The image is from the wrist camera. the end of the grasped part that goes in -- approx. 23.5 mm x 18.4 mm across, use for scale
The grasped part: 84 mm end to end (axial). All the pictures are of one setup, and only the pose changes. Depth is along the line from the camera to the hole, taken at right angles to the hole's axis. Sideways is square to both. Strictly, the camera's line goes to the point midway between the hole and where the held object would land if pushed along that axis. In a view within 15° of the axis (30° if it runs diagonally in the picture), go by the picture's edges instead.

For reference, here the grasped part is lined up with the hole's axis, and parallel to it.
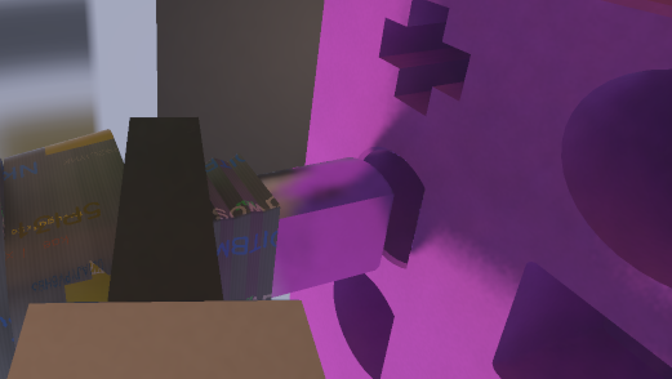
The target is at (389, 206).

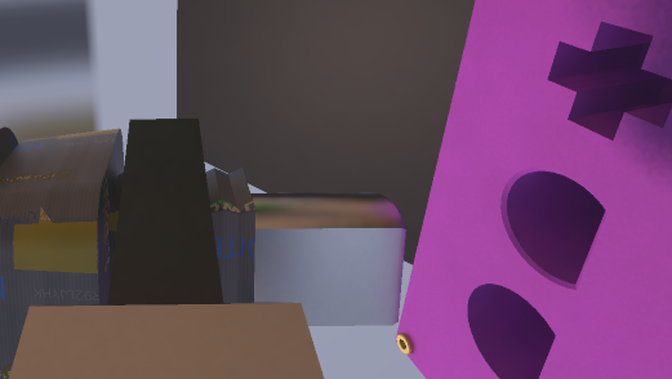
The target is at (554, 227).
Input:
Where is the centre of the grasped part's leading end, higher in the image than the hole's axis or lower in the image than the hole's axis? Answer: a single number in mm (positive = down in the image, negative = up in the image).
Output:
-3
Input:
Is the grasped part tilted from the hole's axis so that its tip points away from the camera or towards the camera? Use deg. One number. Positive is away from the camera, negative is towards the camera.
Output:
-11.5
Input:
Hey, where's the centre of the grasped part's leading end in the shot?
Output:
(387, 256)

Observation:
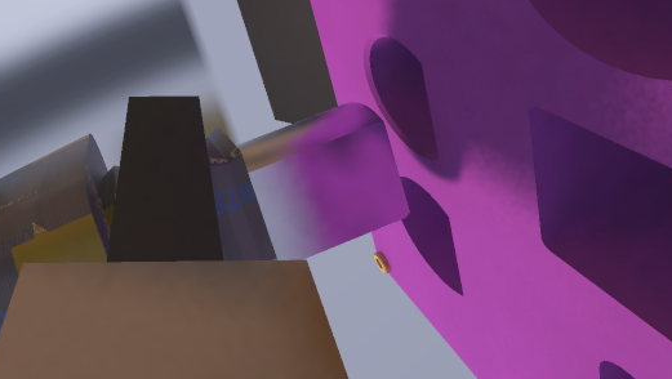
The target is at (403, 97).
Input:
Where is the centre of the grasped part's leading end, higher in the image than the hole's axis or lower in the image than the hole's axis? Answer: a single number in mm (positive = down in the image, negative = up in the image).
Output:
8
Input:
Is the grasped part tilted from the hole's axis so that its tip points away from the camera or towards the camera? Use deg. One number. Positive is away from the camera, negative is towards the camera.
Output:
1.9
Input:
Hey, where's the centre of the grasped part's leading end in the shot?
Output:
(378, 157)

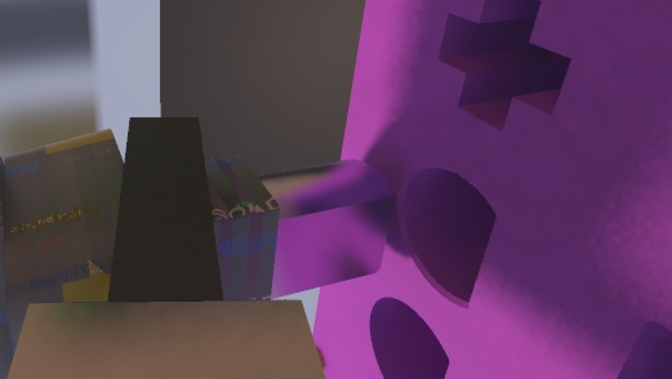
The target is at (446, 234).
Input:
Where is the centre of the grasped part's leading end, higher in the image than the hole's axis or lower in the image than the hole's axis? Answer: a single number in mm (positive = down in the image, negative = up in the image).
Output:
-7
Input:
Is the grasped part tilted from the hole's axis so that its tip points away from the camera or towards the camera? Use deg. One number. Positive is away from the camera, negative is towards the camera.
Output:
-0.2
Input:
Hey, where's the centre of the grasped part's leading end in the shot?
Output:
(367, 213)

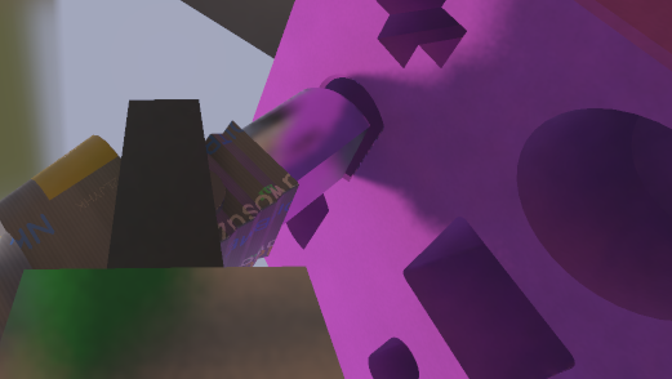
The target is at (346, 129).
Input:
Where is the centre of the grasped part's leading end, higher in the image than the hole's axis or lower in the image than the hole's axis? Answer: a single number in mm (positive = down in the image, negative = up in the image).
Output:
0
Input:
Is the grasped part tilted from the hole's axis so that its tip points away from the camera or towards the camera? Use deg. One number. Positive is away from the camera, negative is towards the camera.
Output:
7.7
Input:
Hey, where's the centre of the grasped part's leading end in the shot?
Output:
(334, 132)

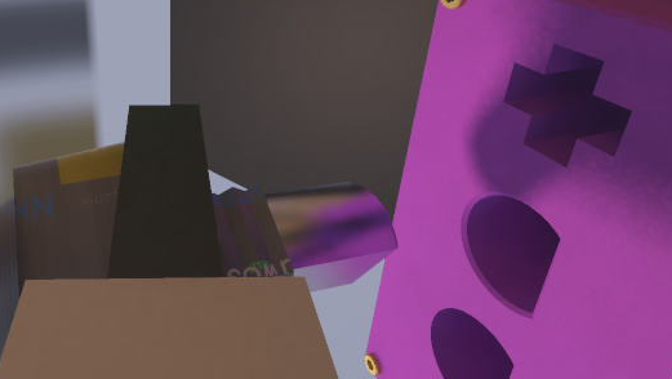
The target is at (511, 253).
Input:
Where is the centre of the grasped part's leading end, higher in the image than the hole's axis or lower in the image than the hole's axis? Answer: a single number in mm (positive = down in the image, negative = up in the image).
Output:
-11
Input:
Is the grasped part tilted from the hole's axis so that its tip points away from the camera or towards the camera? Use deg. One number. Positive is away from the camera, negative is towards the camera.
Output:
3.2
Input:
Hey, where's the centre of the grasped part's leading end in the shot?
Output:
(361, 236)

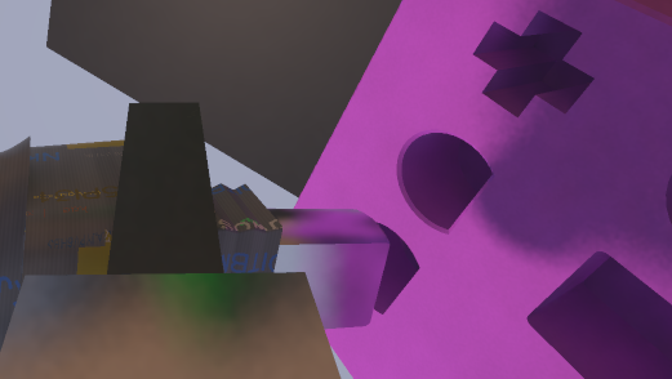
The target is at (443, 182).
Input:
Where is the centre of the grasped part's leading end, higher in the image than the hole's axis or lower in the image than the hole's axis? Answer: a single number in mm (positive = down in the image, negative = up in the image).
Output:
10
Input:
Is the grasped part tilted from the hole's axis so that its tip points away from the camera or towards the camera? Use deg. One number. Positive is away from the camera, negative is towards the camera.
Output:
-6.5
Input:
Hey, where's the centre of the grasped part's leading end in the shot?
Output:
(361, 265)
